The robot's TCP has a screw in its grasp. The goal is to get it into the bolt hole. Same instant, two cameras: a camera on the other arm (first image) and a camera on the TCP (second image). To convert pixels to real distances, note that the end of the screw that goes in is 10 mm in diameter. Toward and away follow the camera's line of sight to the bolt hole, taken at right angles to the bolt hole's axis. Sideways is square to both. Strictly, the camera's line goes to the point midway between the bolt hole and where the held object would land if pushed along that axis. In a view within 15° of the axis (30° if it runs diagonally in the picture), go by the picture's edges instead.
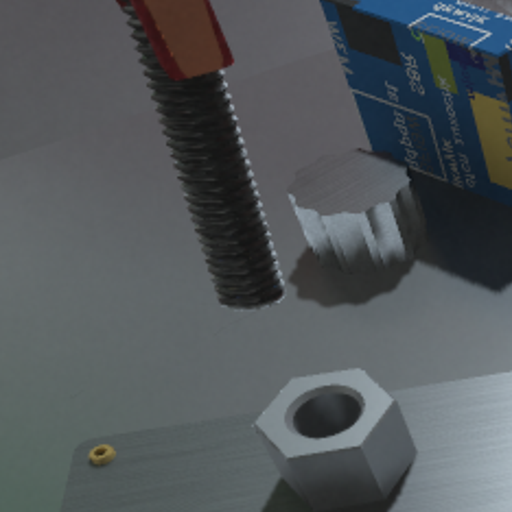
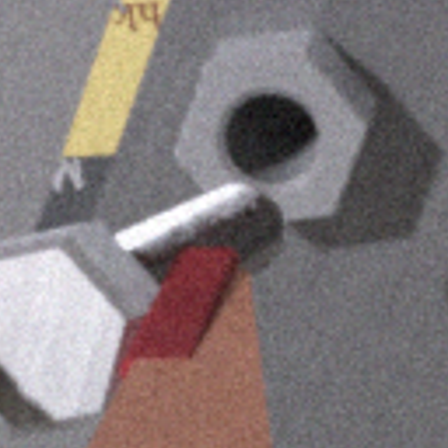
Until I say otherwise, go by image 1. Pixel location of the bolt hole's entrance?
[325, 411]

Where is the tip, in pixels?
[253, 297]

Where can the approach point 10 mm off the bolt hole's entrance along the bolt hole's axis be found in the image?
[305, 369]

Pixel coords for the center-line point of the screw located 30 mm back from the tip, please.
[193, 103]

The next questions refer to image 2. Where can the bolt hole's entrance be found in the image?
[270, 141]

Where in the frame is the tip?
[243, 227]

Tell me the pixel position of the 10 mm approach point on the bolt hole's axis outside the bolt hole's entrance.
[261, 164]

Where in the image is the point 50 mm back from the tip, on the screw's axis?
[60, 325]

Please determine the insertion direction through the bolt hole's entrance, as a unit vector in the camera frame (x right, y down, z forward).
[0.01, -0.26, 0.97]

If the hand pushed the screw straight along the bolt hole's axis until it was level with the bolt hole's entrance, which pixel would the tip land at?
[270, 159]

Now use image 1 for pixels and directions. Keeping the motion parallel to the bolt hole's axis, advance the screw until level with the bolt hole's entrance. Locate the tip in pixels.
[311, 416]

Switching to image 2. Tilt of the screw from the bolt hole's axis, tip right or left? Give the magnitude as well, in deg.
Right, 13°

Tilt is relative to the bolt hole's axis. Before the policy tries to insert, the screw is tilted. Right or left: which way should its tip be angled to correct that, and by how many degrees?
Left, 13 degrees

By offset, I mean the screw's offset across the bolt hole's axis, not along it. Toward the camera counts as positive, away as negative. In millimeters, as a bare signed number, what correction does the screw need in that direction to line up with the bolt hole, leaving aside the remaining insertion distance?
2.2

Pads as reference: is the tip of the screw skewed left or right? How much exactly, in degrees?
Right, 10°

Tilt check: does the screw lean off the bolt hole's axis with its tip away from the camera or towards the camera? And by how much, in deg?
Away, 4°

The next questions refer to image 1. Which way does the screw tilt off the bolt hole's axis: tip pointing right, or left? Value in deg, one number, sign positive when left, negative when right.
8

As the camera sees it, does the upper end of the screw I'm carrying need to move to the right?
No
